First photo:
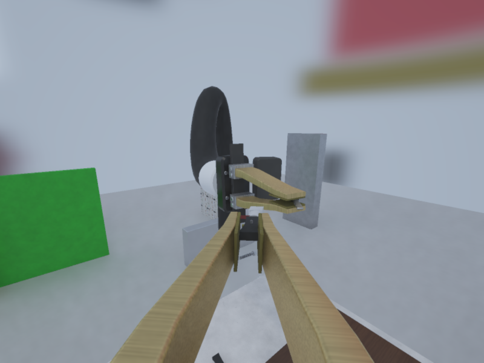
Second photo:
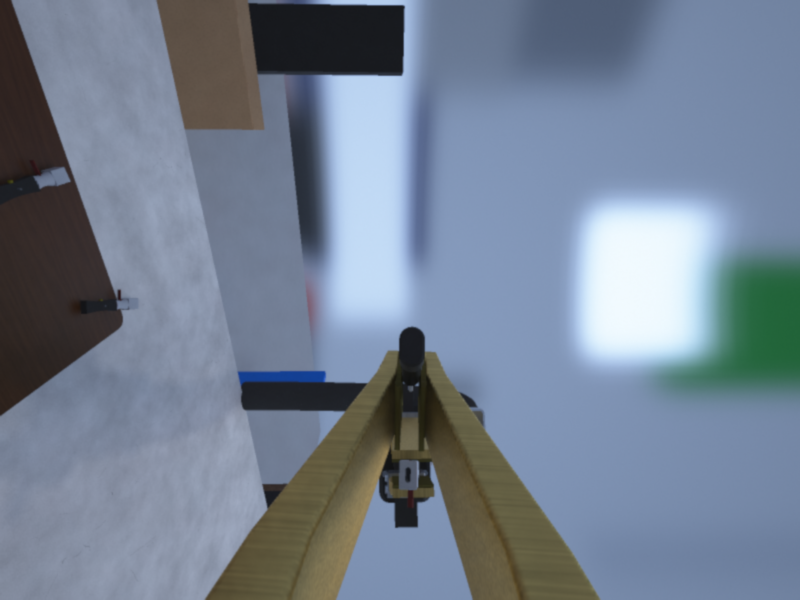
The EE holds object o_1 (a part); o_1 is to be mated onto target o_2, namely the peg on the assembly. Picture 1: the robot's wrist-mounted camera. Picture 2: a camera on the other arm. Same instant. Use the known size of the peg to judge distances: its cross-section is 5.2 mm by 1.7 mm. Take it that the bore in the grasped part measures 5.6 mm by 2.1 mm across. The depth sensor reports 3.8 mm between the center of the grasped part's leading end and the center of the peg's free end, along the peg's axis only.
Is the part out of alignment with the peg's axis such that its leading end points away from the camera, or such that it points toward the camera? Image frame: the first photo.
Away
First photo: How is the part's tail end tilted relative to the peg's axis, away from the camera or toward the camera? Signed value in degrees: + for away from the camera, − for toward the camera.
-4.2
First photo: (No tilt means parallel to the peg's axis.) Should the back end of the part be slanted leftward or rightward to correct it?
It should be slanted rightward.
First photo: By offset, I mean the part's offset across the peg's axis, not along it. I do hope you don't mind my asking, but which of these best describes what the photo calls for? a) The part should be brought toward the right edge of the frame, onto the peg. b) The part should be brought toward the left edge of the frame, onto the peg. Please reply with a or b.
a
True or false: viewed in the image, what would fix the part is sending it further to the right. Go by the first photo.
True
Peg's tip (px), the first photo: [300, 208]
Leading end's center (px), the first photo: [256, 210]
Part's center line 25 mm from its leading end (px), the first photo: [254, 218]
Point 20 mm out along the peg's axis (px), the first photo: [305, 216]
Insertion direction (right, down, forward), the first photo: [0.12, -0.19, 0.98]
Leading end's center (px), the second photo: [408, 474]
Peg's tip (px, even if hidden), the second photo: [410, 385]
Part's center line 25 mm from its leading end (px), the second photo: [411, 472]
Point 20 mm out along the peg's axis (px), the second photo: [410, 390]
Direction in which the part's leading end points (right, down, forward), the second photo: [-0.11, -0.37, -0.92]
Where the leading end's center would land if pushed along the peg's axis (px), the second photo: [407, 476]
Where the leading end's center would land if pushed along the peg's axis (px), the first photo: [257, 209]
